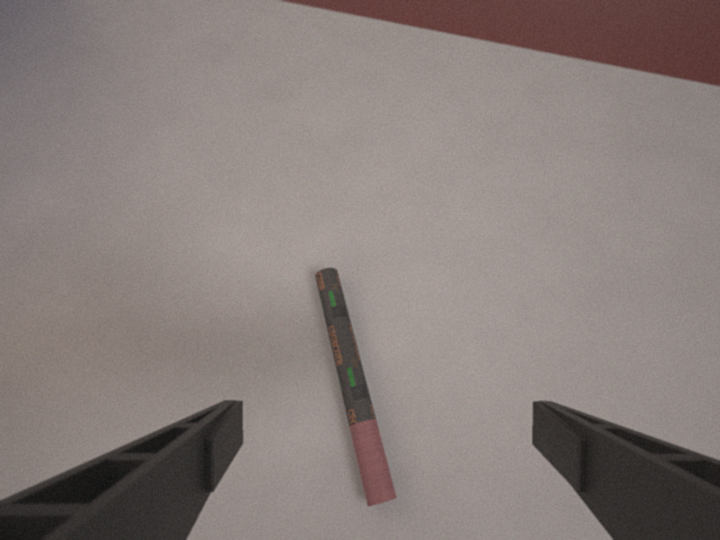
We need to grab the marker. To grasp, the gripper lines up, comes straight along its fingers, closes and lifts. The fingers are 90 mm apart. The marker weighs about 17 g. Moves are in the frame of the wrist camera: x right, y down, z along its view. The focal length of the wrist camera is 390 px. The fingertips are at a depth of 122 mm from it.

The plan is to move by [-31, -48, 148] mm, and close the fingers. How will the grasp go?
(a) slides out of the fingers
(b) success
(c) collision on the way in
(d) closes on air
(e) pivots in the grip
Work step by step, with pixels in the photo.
Open fingertips: [262, 268] and [392, 269]
Their height above the table: 10 mm
Way in: clear.
The fingers overlap it by 11 mm from their tips.
Width at the pads: 16 mm
Once gripped, the pads press on it about 10° from head-on.
Weight: about 17 g
Center of mass: [350, 372]
The pads can hold that.
Answer: b
